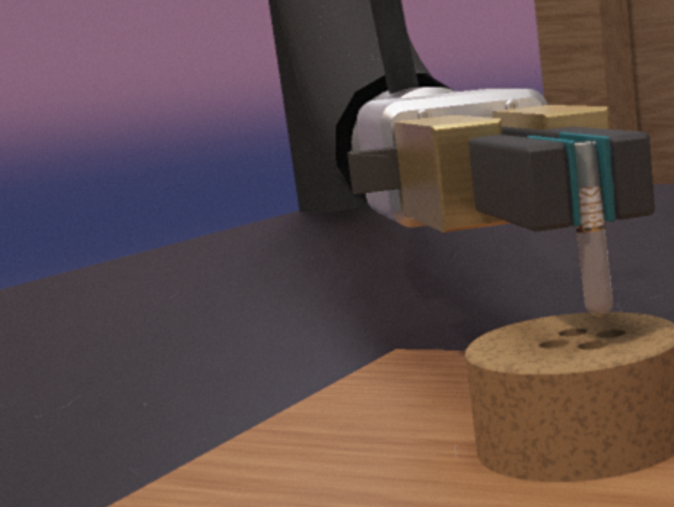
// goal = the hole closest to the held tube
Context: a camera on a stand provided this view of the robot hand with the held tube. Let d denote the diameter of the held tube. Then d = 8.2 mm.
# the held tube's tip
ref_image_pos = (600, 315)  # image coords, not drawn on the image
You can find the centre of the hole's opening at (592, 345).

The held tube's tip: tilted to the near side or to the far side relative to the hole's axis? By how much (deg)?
Near side, 4°
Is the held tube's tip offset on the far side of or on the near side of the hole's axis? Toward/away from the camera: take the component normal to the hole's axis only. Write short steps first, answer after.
Tip at (600, 315), hole at (592, 345)
Gap along the axis ≈ 9.3 mm
Pushed straight in, it lands at (603, 346)
Its miss has a component of 2.4 px to the near side
Scale that way ≈ 0.91 px/mm
Offset = 2.4 / 0.91 = 2.6 mm
=> Near side
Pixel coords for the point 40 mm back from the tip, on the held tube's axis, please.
(584, 176)
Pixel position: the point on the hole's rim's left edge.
(576, 346)
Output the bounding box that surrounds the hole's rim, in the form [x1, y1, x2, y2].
[576, 341, 608, 349]
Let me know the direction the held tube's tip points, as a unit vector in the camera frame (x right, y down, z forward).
[0.12, 0.98, 0.15]
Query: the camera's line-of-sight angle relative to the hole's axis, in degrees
75°
